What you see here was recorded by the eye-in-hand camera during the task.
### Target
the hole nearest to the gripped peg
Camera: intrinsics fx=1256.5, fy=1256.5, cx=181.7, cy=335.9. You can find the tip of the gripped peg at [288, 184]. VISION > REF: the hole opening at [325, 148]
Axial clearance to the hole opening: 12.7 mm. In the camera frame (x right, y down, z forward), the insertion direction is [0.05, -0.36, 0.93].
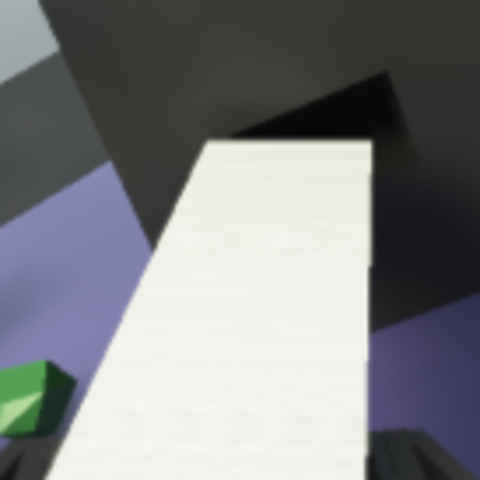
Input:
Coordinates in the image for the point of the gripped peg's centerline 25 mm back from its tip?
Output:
[275, 245]
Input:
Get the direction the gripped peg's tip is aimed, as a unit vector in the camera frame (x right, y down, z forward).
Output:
[0.14, -0.40, 0.91]
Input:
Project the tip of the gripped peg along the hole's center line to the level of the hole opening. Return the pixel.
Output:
[285, 162]
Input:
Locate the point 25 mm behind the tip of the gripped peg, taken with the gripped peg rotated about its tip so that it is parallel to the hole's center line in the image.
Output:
[295, 237]
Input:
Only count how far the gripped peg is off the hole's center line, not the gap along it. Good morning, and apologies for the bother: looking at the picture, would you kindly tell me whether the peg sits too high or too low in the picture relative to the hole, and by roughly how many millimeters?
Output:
Too low, by 2.2 mm
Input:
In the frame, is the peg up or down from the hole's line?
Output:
It's down from the line in the frame.
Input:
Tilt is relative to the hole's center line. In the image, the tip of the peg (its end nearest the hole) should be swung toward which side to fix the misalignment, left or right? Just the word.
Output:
left
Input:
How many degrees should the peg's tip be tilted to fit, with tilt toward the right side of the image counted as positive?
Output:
-5°
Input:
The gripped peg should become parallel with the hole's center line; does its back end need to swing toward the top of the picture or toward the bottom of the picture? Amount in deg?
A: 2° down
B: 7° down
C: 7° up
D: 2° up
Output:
D
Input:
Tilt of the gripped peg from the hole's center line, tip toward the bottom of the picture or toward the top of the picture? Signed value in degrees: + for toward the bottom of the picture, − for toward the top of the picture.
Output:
-2
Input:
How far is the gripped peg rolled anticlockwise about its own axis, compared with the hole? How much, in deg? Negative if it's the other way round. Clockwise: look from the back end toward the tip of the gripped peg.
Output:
-21
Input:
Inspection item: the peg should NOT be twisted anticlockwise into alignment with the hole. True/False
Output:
False
